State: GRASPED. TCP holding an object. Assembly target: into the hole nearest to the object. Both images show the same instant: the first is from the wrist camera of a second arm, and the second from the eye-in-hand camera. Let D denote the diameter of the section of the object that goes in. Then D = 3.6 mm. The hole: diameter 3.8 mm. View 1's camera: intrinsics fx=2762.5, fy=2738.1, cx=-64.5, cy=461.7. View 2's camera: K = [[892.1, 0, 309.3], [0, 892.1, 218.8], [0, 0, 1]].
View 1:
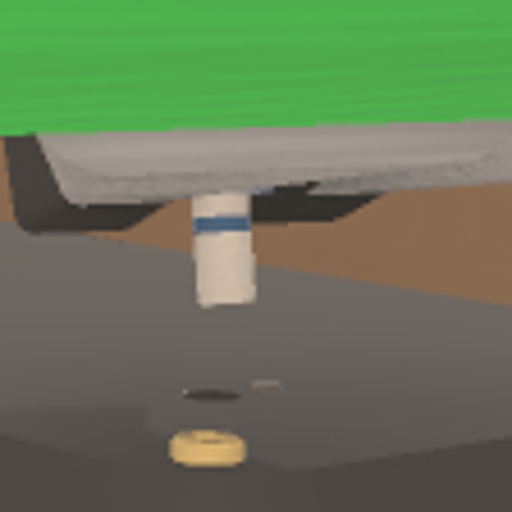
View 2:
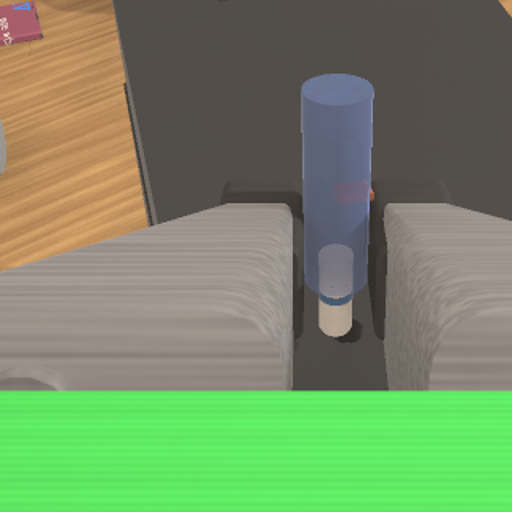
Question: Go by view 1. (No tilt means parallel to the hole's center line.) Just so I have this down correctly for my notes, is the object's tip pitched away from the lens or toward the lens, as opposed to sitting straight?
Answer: Toward
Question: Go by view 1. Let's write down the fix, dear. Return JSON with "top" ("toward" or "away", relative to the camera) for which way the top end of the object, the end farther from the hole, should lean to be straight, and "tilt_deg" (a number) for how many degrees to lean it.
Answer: {"top": "toward", "tilt_deg": 9.2}
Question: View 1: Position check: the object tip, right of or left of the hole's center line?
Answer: right
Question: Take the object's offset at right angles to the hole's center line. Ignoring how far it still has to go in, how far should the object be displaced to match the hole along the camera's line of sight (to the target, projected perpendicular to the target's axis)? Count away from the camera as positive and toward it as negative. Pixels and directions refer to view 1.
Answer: +5.0 mm
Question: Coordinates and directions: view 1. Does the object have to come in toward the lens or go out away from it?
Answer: out
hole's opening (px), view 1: (211, 395)
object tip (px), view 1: (227, 303)
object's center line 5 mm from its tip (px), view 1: (221, 224)
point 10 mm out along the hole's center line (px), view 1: (215, 242)
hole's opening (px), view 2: (346, 330)
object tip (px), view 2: (335, 326)
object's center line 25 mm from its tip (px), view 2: (337, 122)
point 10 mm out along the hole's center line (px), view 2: (349, 273)
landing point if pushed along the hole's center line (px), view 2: (333, 363)
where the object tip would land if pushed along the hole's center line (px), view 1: (223, 410)
